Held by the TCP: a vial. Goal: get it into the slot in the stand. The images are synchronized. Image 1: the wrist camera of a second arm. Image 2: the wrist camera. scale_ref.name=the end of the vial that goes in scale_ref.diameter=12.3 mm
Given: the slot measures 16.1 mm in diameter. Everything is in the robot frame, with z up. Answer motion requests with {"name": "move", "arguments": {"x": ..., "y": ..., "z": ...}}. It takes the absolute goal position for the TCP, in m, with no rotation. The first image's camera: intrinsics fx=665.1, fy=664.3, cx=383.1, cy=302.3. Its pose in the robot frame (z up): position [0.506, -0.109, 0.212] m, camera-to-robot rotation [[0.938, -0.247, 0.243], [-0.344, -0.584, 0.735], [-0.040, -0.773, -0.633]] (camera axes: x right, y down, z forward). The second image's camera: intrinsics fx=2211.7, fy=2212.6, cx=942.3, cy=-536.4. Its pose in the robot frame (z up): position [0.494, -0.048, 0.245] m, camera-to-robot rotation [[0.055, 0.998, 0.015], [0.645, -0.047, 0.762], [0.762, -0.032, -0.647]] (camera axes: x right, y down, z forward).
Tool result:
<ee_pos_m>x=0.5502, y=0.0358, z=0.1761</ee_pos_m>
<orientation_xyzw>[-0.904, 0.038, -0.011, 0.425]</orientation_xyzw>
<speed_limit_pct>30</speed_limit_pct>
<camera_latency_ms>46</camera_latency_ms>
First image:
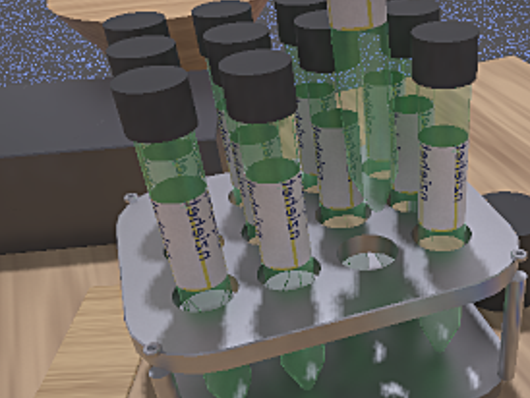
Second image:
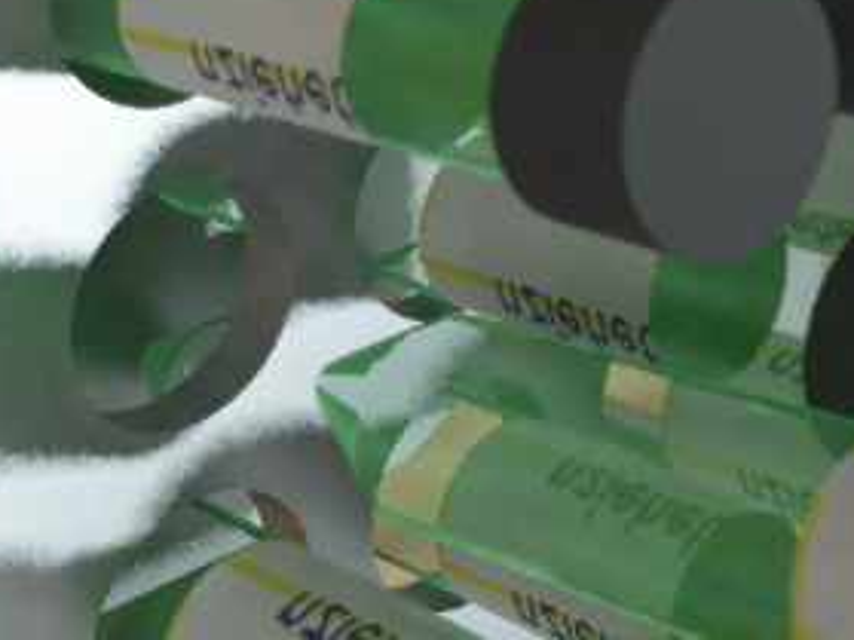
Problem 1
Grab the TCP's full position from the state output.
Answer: x=0.5502, y=0.0358, z=0.1761
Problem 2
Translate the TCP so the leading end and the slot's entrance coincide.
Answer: {"name": "move", "arguments": {"x": 0.5453, "y": 0.0311, "z": 0.1670}}
